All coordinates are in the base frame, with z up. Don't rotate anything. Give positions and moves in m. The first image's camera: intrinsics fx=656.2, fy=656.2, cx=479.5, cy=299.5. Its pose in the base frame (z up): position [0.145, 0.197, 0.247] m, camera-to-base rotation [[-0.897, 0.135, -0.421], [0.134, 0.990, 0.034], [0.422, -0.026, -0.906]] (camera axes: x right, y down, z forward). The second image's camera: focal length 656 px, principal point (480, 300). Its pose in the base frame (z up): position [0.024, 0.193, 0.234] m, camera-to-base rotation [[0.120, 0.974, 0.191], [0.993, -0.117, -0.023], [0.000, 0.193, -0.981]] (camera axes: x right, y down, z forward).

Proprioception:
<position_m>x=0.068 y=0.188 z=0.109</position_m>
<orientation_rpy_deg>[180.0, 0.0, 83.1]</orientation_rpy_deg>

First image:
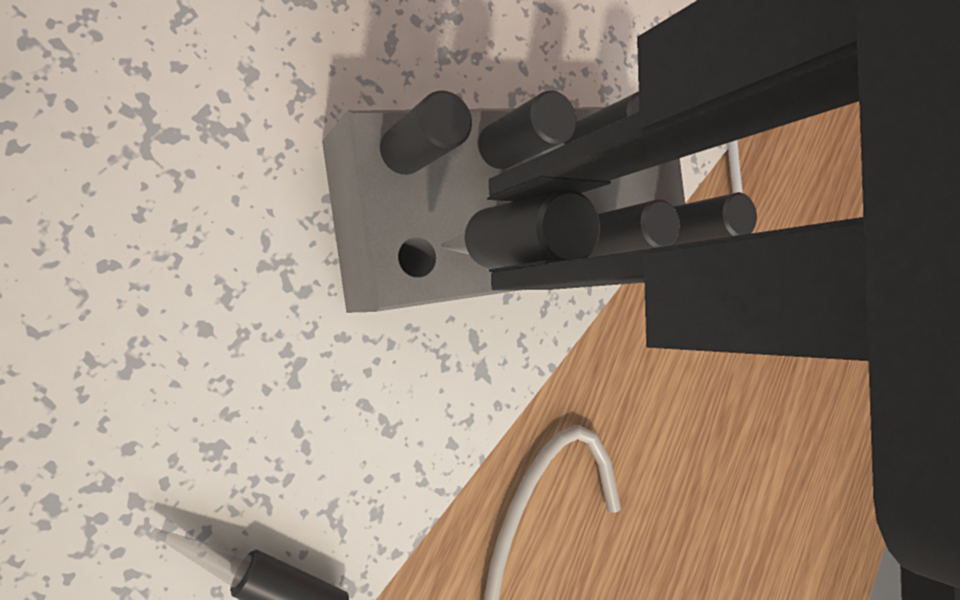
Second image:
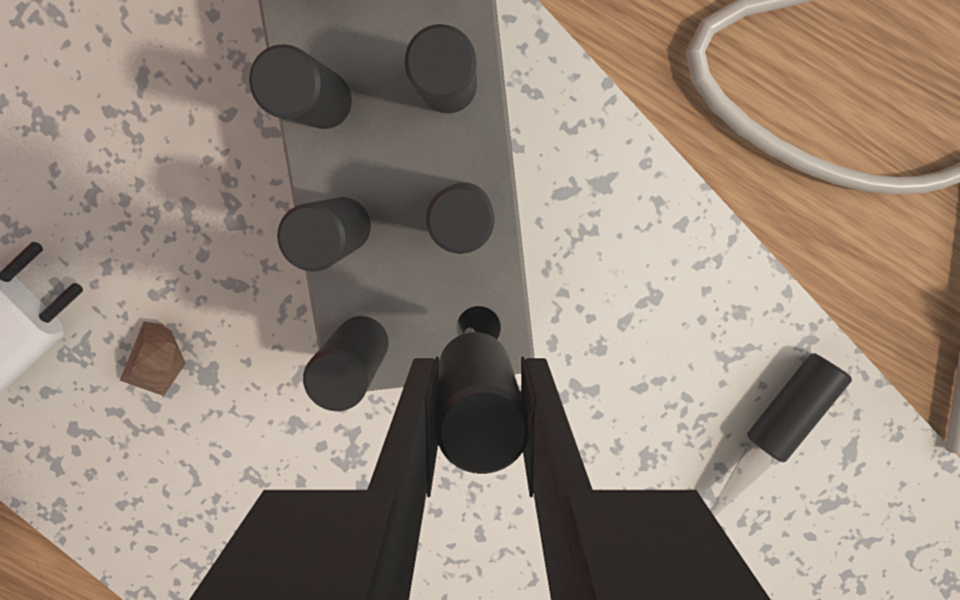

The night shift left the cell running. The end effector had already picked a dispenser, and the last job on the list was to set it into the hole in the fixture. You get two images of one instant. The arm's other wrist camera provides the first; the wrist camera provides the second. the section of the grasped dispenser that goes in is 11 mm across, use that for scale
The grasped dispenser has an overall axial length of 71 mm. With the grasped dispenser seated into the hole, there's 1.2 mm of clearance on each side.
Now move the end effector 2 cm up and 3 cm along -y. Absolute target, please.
x=0.068 y=0.158 z=0.129
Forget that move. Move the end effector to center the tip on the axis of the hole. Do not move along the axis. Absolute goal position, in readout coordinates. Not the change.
x=0.071 y=0.190 z=0.109
